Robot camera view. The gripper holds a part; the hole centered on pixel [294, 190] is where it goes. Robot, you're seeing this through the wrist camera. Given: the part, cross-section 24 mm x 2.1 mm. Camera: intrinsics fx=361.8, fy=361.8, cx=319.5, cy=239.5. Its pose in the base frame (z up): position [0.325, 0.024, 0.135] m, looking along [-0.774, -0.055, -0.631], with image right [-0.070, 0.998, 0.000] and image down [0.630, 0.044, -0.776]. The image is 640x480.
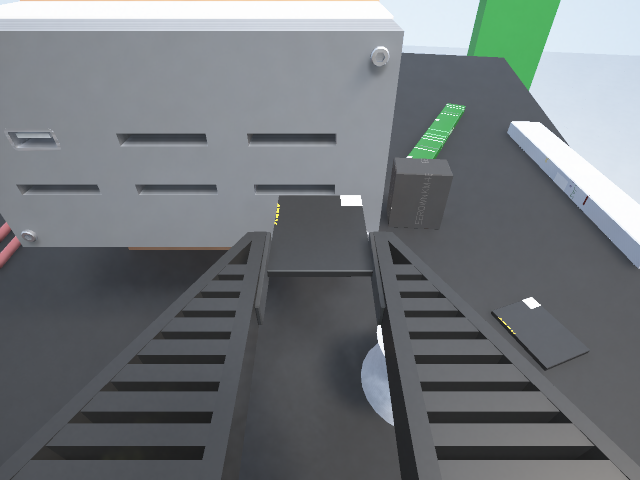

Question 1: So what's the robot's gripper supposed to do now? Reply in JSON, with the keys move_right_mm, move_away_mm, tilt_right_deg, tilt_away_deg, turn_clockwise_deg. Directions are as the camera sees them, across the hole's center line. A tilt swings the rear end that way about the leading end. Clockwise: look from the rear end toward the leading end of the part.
{"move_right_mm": -7.9, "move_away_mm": 3.4, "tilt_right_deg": 0, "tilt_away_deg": 0, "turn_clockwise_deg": 0}
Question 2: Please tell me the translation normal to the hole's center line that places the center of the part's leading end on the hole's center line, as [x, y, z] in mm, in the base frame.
[0.6, -8.1, -2.9]
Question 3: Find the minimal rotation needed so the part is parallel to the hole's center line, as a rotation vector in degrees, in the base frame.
[0, 0, 0]
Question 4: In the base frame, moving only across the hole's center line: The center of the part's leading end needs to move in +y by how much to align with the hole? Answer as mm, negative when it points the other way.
-8
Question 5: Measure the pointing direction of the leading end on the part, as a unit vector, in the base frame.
[-1.00, -0.07, 0.00]
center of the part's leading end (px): (319, 198)
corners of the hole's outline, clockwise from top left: (253, 184), (335, 184), (334, 195), (255, 195)
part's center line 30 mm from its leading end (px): (320, 268)
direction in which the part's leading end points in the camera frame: [0.00, -0.63, 0.78]
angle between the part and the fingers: 4°
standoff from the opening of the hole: 9 mm
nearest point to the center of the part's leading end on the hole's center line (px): (292, 206)
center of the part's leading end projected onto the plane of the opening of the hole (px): (319, 182)
